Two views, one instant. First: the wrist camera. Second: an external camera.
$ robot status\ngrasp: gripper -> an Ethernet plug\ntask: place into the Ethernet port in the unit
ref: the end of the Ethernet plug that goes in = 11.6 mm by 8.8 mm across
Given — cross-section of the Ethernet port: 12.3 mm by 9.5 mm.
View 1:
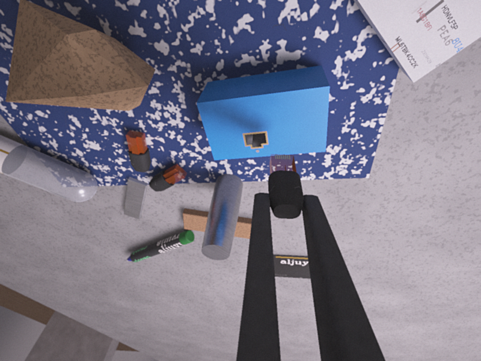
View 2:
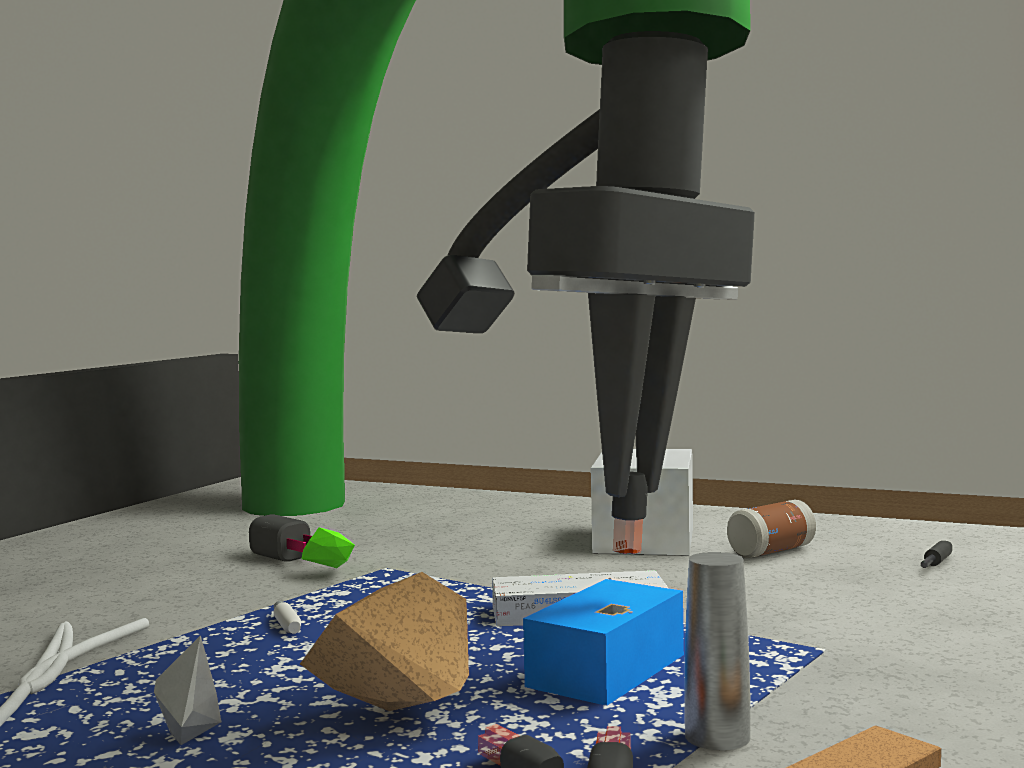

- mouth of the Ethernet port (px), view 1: (255, 139)
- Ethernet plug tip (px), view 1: (281, 159)
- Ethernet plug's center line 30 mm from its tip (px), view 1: (286, 204)
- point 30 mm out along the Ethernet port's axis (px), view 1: (251, 172)
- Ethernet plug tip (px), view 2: (627, 551)
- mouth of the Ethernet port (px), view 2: (612, 609)
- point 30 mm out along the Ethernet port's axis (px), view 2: (611, 540)
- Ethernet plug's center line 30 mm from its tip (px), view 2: (630, 483)
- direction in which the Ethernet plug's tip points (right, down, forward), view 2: [-0.04, 1.00, 0.08]
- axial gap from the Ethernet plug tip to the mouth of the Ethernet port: 22.1 mm
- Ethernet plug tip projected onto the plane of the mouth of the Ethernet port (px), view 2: (627, 600)
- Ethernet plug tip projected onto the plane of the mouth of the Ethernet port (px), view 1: (280, 135)
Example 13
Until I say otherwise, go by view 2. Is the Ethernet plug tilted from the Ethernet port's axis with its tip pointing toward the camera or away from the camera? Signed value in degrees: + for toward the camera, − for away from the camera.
2
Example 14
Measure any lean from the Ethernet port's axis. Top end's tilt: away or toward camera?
away
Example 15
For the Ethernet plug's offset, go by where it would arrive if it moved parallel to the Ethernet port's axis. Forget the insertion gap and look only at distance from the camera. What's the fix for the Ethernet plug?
Move it toward the camera.
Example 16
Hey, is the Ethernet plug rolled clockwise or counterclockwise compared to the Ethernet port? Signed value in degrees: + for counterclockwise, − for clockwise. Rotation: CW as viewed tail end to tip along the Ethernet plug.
-11
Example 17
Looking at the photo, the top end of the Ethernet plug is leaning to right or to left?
right
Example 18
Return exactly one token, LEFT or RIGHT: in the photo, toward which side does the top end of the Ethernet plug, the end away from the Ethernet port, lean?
RIGHT
